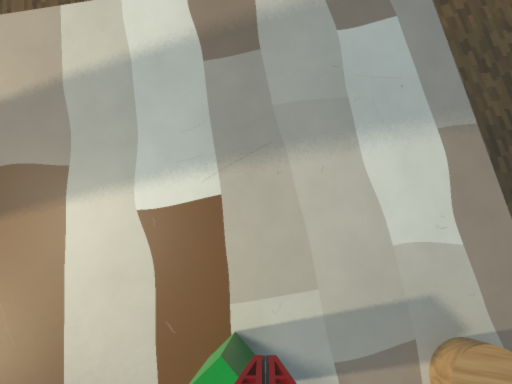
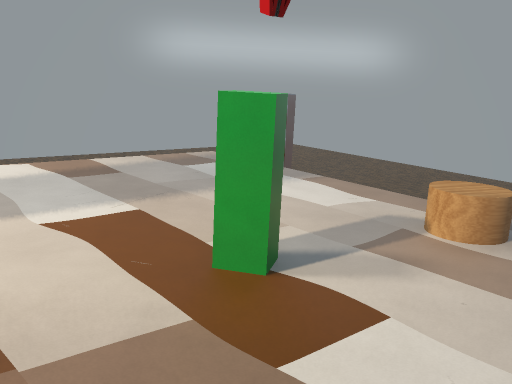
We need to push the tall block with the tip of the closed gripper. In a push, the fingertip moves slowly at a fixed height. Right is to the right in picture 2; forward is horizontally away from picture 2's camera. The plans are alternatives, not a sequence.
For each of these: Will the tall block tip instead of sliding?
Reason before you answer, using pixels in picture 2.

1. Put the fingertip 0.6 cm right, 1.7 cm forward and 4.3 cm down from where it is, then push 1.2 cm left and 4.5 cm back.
Center of mass: [250, 180]
Path: [276, 102] to [254, 105]
The push is 7.6 cm up, and the edge of the base is 1.3 cm past the center of mass.
Tipping takes table friction over about 0.2, and most tables have more.
Answer: Yes.

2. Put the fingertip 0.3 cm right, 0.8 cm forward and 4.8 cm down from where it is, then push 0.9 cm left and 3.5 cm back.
Center of mass: [250, 180]
Path: [271, 112] to [254, 116]
The push is 7.1 cm up, and the edge of the base is 1.3 cm past the center of mass.
Tipping takes table friction over about 0.2, and most tables have more.
Answer: Yes.

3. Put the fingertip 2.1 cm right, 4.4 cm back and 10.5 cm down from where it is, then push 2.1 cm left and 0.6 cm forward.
Center of mass: [250, 180]
Path: [308, 248] to [260, 242]
The push is 1.4 cm up, and the edge of the base is 1.4 cm past the center of mass.
Tipping takes table friction over about 1.0, and most tables have less.
Answer: No.

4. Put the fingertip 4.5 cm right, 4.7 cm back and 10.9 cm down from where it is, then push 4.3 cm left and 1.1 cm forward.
Center of mass: [250, 180]
Path: [361, 262] to [264, 250]
The push is 0.9 cm up, and the edge of the base is 1.4 cm past the center of mass.
Tipping takes table friction over about 1.6, and most tables have less.
Answer: No.
